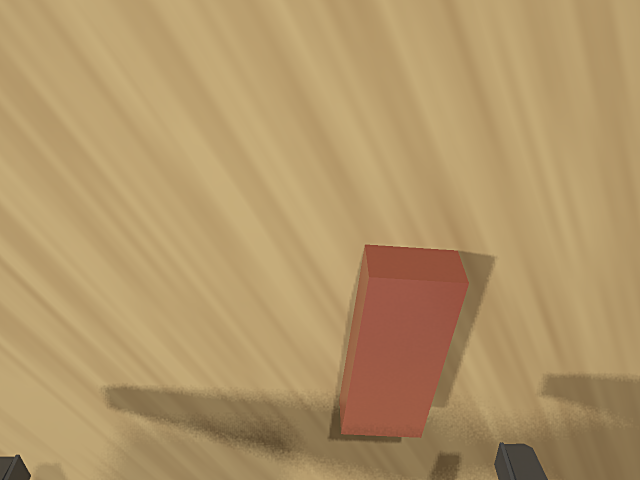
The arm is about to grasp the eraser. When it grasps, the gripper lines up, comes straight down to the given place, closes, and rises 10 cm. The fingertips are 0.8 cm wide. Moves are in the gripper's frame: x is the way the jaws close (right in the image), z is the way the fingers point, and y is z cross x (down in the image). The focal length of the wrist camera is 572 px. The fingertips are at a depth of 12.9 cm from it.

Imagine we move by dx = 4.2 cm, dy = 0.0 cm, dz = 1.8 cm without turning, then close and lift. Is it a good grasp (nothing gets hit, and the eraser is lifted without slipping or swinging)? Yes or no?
Yes
